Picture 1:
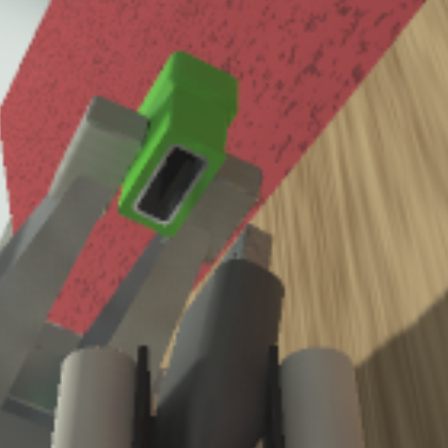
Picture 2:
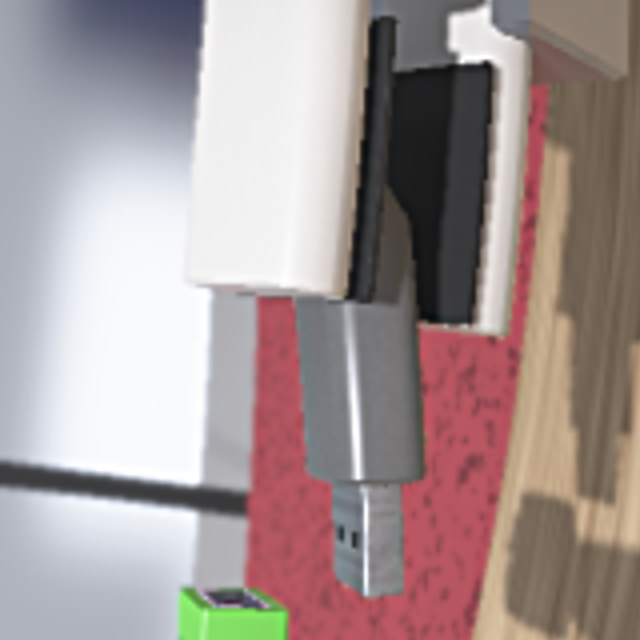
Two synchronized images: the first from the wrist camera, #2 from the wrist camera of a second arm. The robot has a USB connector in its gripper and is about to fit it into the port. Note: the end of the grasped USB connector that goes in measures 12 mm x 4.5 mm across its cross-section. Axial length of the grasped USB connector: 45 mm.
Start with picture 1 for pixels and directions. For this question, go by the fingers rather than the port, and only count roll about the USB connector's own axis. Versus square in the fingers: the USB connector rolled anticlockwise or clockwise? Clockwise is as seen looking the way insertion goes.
Clockwise
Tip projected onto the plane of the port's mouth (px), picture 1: [242, 246]
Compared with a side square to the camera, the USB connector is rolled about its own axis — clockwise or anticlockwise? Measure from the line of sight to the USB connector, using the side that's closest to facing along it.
Clockwise
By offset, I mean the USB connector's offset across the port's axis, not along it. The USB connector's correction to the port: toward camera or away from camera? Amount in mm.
Toward camera, 10.2 mm.
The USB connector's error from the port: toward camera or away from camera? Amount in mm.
Away from camera, 10.2 mm.
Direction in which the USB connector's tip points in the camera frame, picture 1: [0.14, -0.48, 0.87]
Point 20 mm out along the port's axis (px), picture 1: [157, 269]
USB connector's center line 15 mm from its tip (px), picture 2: [363, 450]
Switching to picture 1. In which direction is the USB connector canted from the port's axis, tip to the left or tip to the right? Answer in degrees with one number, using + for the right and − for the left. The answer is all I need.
+6
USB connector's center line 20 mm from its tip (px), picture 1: [224, 343]
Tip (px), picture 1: [242, 256]
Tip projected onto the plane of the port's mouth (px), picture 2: [367, 607]
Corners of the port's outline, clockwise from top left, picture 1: [174, 145], [206, 161], [166, 222], [135, 208]
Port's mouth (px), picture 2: [231, 598]
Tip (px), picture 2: [368, 586]
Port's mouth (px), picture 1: [170, 185]
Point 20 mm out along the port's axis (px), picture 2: [237, 419]
